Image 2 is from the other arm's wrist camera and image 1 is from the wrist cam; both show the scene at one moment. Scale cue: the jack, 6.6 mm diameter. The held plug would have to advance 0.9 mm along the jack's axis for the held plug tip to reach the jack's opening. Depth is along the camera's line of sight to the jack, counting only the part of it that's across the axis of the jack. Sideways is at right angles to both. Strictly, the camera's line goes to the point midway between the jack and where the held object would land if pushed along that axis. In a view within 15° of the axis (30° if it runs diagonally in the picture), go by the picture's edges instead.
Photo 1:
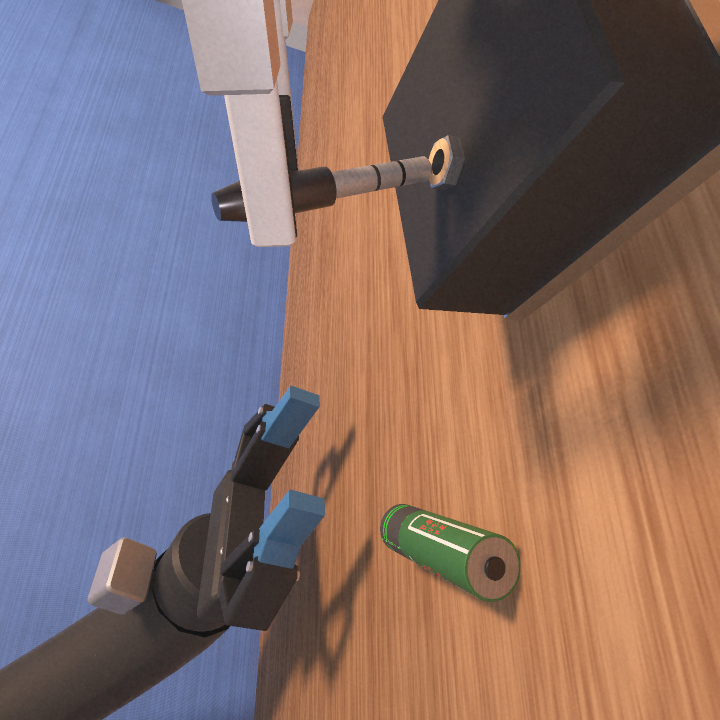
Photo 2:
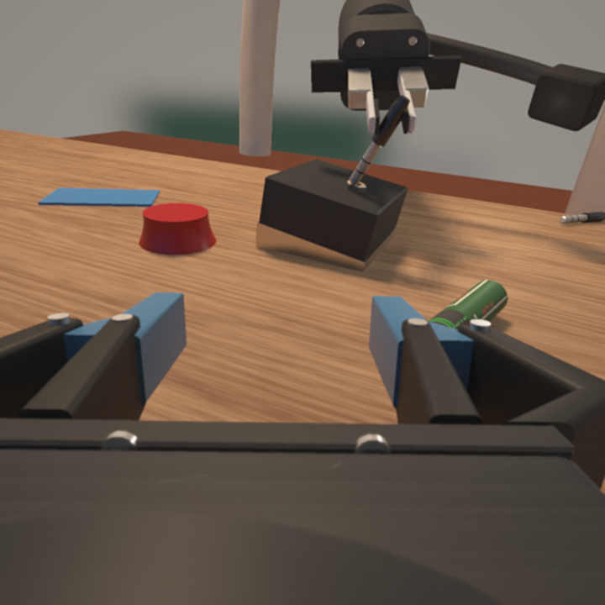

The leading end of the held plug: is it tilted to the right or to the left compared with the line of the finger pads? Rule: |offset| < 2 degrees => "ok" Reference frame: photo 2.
left
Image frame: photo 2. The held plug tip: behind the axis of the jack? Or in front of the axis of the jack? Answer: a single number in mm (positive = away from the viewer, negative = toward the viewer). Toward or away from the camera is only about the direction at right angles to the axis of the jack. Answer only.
-4
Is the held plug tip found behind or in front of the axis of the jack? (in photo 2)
in front
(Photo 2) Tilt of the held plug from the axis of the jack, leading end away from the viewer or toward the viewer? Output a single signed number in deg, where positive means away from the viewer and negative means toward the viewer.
+9
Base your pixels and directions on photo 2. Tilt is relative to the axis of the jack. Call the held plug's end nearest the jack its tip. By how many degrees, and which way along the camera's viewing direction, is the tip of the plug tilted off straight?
9° away from the camera
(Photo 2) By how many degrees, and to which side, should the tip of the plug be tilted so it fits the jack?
17° to the right
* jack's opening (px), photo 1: (438, 162)
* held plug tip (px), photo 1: (427, 168)
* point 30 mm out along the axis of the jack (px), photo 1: (328, 141)
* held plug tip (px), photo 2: (352, 182)
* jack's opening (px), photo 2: (356, 183)
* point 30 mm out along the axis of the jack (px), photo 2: (368, 136)
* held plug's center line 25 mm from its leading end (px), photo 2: (373, 149)
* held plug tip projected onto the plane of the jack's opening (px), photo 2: (352, 184)
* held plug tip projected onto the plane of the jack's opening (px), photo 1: (429, 168)
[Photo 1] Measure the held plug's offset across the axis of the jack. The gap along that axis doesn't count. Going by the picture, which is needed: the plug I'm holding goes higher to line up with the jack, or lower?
higher
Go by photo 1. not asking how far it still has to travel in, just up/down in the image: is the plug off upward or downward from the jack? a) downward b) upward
a
